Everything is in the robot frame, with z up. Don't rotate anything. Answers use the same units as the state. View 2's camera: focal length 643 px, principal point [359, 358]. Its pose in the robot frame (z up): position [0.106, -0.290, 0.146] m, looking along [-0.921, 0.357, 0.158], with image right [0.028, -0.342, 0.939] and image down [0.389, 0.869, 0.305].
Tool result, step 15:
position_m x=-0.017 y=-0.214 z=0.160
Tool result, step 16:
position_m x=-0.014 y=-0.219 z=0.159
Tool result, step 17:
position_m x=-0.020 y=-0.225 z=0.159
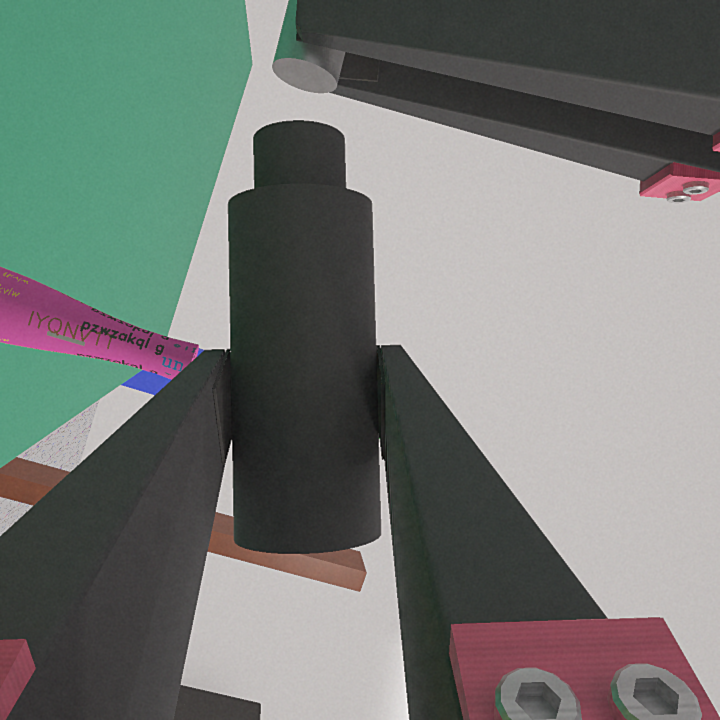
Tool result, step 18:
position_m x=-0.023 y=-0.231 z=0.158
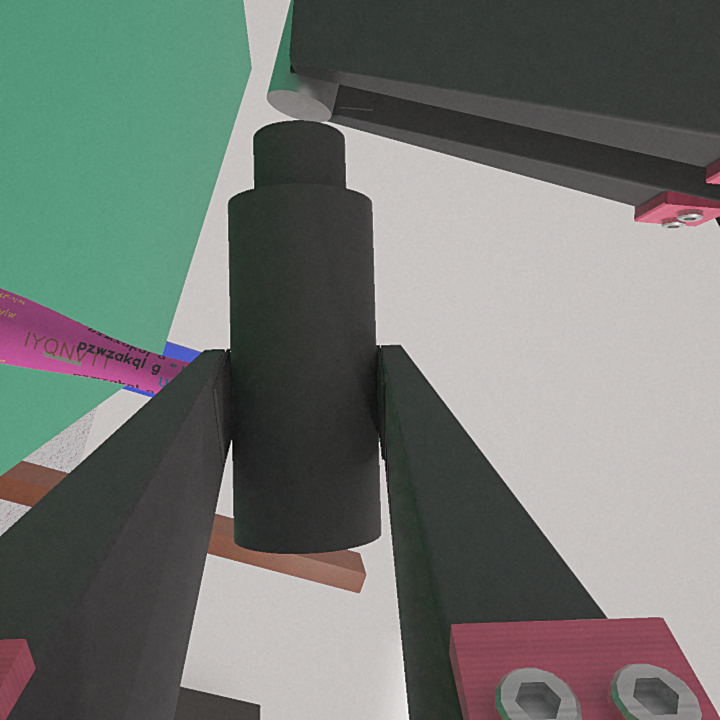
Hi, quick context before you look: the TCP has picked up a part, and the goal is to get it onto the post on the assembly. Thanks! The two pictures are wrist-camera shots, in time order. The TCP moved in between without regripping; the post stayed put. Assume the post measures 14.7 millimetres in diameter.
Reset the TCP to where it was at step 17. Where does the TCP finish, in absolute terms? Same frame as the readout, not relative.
x=-0.020 y=-0.225 z=0.159

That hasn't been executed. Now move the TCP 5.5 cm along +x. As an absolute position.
x=0.032 y=-0.231 z=0.158
